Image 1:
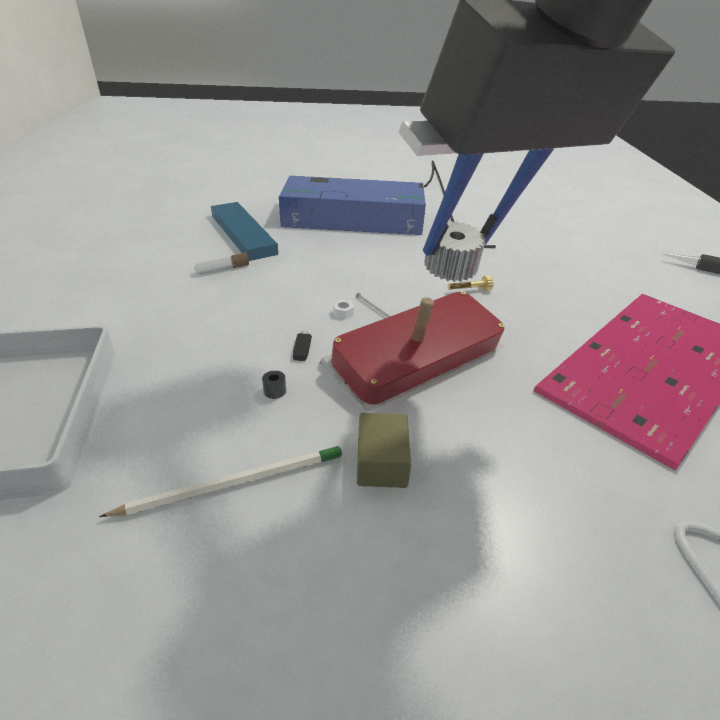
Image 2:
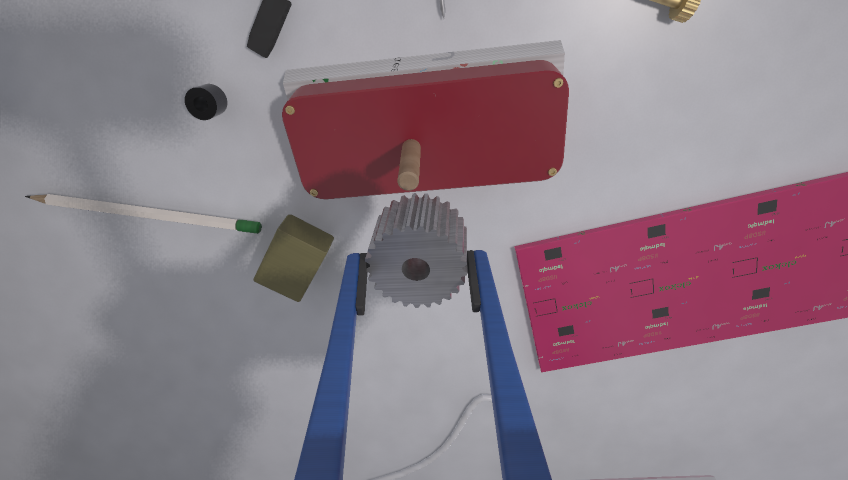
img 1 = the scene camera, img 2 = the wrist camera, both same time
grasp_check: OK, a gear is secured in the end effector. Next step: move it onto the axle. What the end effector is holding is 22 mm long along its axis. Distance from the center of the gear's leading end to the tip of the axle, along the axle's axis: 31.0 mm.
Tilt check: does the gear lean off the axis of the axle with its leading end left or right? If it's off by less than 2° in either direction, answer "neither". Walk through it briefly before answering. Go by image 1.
Leading end at (450, 265)
20 mm back along its center line: (456, 238)
If it were straight, that would be at (459, 238)
The difference has a component of 2.2 px left
At about 1.65 px/mm, that's 2.2 / 1.65 = 1.3 mm
Its rear end leans asin(1.3 / 20) = 4° that way, so its leading end points right
Answer: right
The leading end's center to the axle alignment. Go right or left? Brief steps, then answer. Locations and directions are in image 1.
Leading end at (450, 265), axle at (427, 300)
Gap along the axis ≈ 31.0 mm
Pushed straight on, it lands at (439, 303)
Its miss has a component of 11.7 px right
Scale that way ≈ 1.47 px/mm
Offset = 11.7 / 1.47 = 8.0 mm
Answer: left
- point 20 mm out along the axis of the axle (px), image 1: (434, 277)
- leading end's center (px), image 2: (421, 233)
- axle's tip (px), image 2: (408, 182)
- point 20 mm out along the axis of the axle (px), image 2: (405, 206)
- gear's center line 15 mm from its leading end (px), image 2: (417, 257)
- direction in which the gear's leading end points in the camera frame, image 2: [0.07, -0.55, 0.83]
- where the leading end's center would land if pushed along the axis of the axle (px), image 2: (422, 192)
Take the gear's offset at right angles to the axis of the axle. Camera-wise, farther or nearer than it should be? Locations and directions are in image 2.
Farther
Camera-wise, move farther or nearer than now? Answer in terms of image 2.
Nearer
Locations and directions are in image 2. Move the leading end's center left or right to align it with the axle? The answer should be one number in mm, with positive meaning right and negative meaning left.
-6.6
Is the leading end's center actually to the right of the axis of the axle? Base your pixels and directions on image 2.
yes
